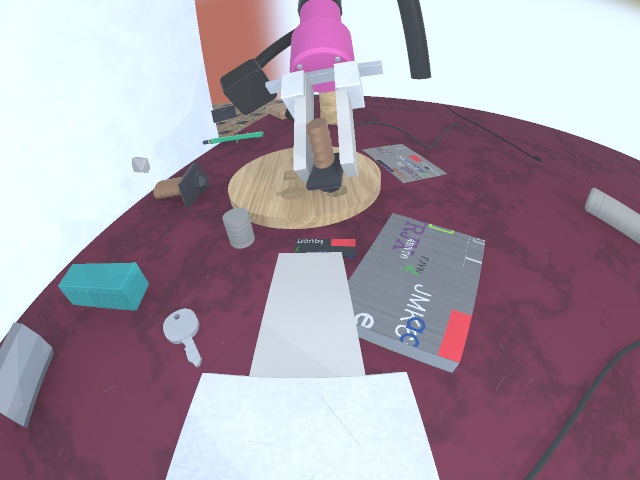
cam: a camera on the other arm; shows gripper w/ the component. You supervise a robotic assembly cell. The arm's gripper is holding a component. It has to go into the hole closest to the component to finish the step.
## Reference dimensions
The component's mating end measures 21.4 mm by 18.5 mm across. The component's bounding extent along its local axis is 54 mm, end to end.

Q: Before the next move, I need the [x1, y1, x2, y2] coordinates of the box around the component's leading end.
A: [323, 184, 339, 192]
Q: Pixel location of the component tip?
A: [331, 188]
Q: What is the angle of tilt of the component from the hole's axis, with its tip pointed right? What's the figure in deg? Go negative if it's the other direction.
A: 8.8
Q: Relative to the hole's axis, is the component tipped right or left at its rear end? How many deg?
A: left, 8.8°
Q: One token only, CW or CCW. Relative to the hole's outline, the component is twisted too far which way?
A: CW
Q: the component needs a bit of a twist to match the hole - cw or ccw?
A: ccw
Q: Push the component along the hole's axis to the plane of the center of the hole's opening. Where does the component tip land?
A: [331, 192]
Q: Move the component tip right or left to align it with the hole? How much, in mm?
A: right, 2.6 mm
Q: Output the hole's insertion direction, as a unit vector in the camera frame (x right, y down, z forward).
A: [0.06, 0.77, 0.64]
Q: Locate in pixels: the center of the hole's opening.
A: [334, 190]
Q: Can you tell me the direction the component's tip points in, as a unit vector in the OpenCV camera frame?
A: [0.22, 0.75, 0.63]
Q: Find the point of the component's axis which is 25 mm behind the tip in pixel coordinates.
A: [324, 160]
